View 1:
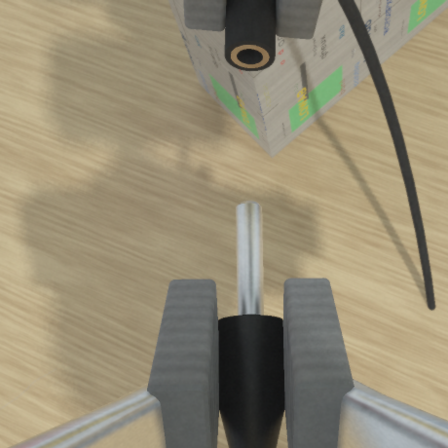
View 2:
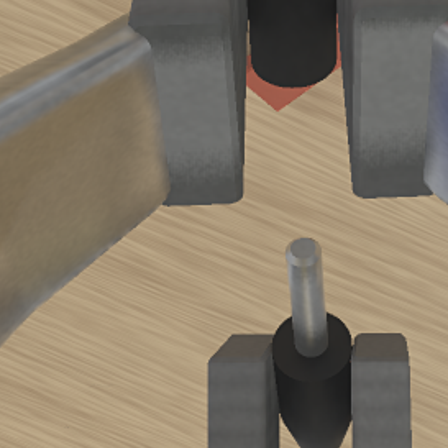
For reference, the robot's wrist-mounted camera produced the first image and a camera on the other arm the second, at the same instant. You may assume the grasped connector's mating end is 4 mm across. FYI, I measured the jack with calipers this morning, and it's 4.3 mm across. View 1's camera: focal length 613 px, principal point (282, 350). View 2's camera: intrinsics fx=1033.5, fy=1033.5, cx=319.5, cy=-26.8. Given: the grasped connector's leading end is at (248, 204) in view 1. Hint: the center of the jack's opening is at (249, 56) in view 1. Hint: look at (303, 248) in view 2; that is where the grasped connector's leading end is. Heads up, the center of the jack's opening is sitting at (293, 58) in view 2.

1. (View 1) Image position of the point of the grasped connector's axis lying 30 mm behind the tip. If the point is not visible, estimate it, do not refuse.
(252, 401)
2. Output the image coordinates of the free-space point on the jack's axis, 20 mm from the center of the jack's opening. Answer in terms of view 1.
(247, 175)
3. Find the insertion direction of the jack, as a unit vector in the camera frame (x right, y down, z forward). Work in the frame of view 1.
[0.01, -0.99, 0.13]
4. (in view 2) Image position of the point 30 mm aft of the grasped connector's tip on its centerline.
(317, 400)
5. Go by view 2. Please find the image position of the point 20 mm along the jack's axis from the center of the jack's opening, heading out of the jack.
(299, 199)
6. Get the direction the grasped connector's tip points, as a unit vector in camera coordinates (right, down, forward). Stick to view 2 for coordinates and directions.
[-0.05, -0.80, -0.60]
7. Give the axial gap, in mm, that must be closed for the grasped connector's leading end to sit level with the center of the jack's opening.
25.5 mm
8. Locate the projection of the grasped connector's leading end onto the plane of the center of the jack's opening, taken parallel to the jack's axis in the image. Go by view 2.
(296, 73)
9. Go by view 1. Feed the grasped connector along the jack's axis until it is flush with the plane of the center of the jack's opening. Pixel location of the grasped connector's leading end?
(252, 48)
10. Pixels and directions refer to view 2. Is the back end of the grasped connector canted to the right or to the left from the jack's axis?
Right
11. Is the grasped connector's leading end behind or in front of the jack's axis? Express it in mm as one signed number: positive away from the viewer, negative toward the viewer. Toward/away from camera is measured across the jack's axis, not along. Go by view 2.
-2.2
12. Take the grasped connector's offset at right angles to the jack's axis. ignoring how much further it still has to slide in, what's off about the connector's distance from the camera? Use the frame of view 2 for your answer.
it's too close
